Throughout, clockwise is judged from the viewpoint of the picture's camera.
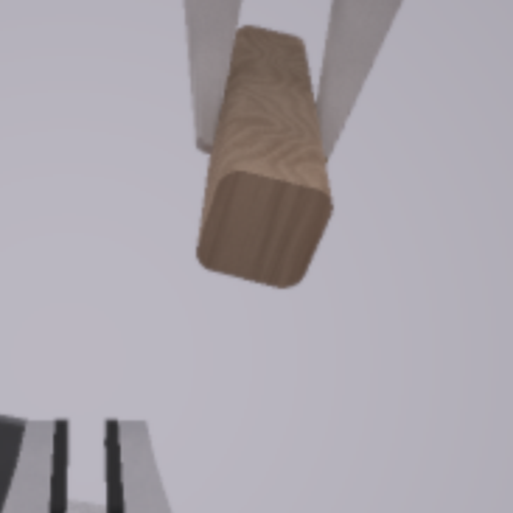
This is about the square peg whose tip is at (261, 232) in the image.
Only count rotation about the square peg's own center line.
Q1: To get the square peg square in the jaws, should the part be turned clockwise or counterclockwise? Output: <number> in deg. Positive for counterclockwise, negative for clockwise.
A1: 5
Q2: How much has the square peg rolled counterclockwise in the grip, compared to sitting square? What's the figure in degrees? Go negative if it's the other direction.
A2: -5
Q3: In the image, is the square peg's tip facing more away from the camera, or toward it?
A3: Toward
